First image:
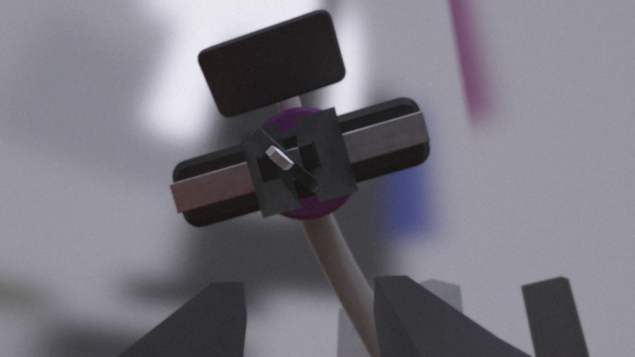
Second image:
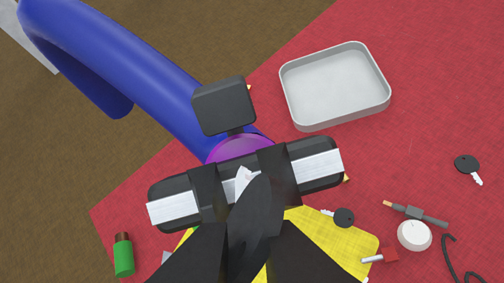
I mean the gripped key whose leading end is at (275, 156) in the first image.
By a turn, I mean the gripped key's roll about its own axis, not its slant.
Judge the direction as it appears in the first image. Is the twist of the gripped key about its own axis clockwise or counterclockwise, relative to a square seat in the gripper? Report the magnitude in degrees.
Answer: Counterclockwise, 31.3°
